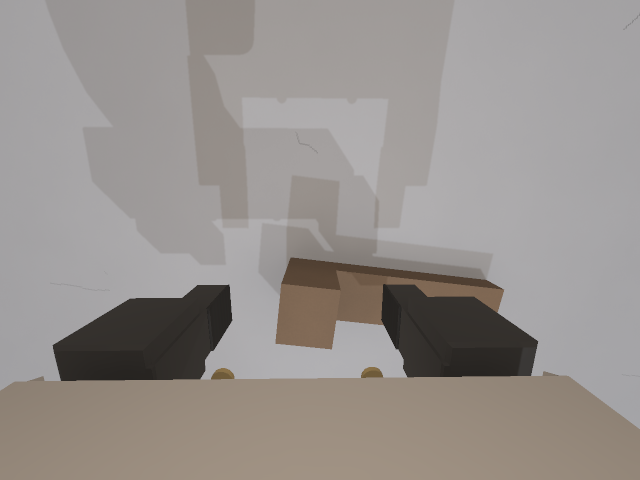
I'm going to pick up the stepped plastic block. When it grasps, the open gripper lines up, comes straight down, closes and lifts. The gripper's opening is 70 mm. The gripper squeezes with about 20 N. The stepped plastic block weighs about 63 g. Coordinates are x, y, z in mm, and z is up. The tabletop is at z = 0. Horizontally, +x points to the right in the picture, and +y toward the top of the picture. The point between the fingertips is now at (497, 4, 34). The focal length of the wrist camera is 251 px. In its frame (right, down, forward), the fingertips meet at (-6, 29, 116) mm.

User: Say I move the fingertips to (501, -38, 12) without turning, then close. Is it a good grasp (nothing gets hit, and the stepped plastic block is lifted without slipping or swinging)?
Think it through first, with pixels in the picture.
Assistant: Open fingertips: (256, 353) and (376, 352)
Their height above the table: 12 mm
Way in: clear.
Between the pads: nothing. They close 10 mm to the side of it.
Answer: No.

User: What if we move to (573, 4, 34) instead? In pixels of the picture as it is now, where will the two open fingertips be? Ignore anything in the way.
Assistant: (394, 301) and (542, 300)

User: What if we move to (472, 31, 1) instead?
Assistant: (203, 233) and (326, 233)

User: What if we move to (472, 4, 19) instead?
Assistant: (191, 290) and (326, 289)

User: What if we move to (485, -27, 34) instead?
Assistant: (210, 362) and (354, 361)
